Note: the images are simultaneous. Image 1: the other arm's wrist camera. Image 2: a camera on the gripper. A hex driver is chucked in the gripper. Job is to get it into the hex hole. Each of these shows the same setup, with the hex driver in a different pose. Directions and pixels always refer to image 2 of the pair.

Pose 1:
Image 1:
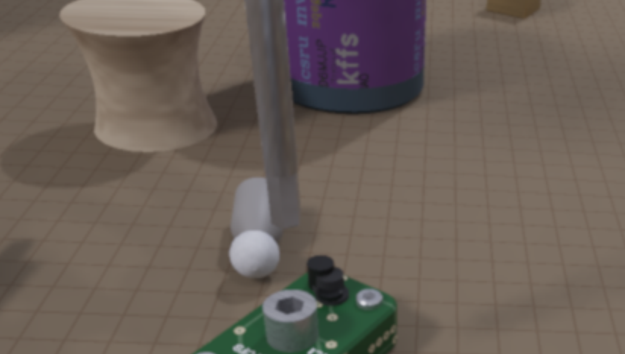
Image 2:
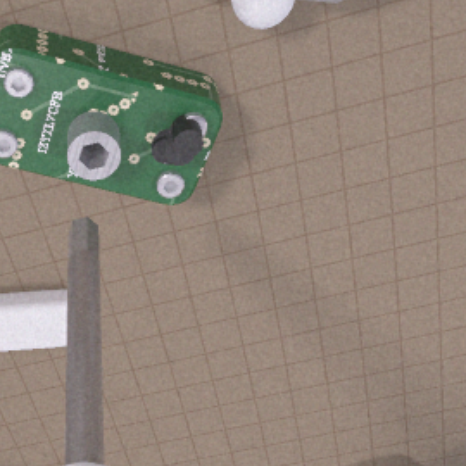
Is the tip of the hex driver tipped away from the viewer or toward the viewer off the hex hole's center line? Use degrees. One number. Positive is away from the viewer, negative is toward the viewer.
0
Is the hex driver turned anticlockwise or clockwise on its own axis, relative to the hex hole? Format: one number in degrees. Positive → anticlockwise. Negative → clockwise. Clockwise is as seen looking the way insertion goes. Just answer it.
2
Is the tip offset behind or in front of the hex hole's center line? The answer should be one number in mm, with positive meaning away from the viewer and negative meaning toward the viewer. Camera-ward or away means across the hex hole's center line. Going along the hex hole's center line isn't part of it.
2.1

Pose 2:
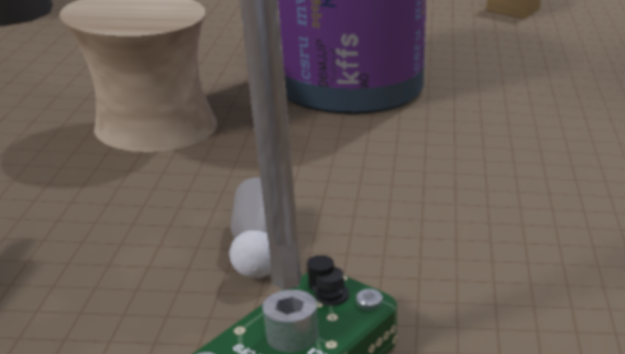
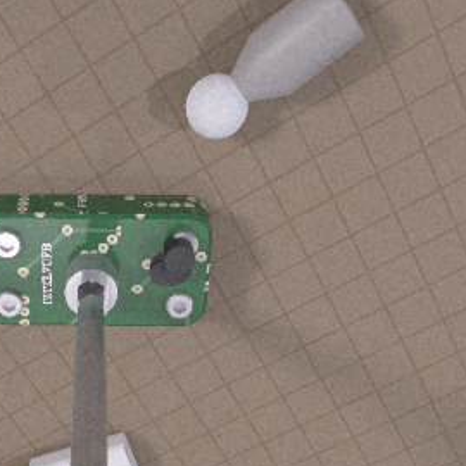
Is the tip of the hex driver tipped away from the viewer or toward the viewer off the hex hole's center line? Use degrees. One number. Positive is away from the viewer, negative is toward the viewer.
0
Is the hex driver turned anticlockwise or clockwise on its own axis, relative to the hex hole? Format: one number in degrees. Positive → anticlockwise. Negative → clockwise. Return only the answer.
0
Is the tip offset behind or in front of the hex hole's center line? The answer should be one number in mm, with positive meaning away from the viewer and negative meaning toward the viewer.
0.0

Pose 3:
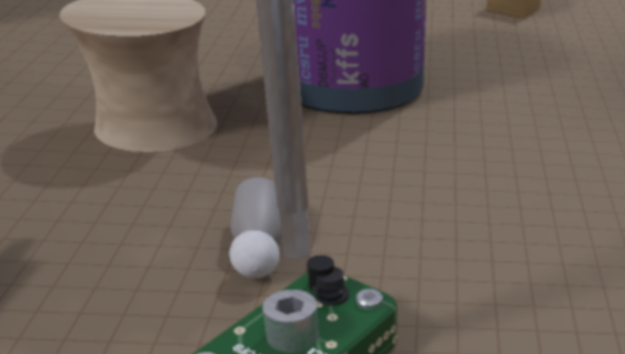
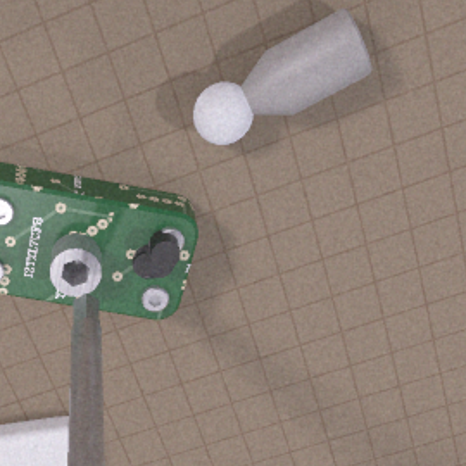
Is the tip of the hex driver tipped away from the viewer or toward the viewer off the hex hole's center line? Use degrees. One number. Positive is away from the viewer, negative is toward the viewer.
0
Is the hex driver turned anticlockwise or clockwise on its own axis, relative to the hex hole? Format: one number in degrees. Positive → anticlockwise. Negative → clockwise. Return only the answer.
10
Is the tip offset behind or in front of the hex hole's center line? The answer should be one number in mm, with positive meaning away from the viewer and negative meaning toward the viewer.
1.3

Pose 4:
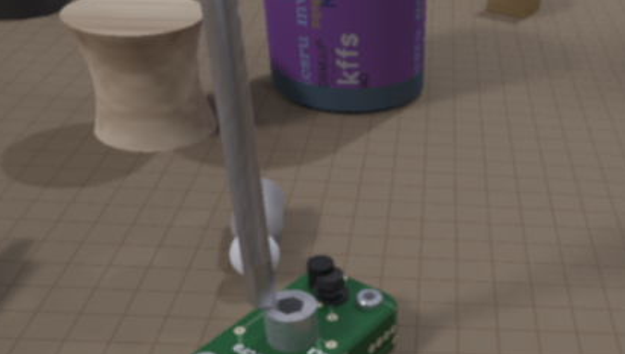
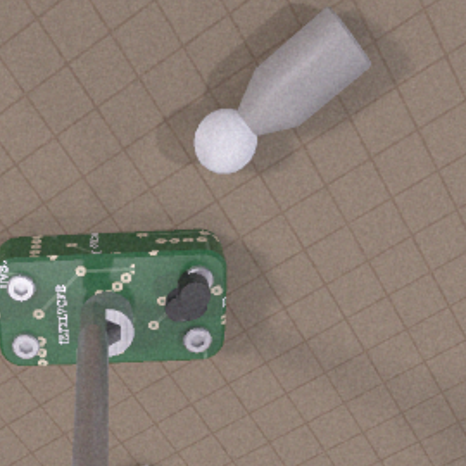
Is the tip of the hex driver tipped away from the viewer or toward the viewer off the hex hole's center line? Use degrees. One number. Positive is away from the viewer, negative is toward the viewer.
1
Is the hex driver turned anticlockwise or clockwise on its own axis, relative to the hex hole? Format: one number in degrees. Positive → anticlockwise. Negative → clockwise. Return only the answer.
-3
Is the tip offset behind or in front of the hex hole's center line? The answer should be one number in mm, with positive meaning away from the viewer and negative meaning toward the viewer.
-4.4
